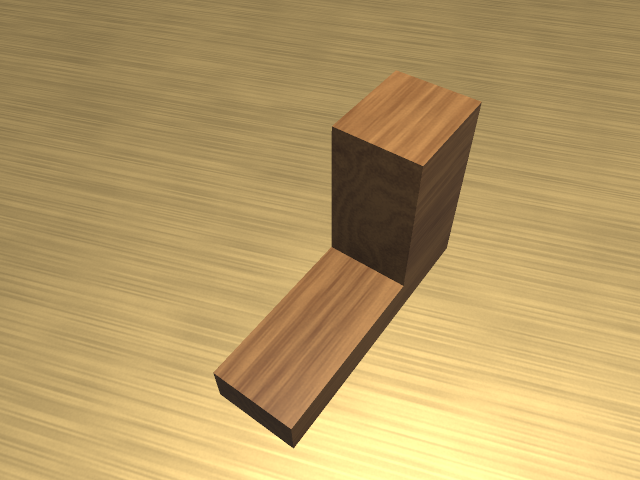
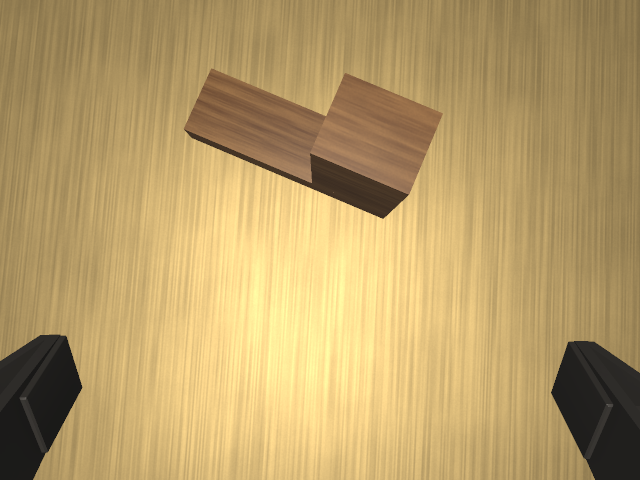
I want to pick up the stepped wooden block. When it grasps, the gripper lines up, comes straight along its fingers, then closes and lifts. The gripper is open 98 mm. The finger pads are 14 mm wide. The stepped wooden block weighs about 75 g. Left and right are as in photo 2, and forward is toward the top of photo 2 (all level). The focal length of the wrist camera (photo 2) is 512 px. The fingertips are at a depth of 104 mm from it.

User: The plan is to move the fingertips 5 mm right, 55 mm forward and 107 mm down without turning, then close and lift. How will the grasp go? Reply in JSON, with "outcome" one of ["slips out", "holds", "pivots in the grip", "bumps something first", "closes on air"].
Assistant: {"outcome": "slips out"}

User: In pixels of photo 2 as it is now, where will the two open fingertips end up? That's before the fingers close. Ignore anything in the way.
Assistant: (214, 188) and (447, 191)

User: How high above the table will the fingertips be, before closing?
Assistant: 41 mm
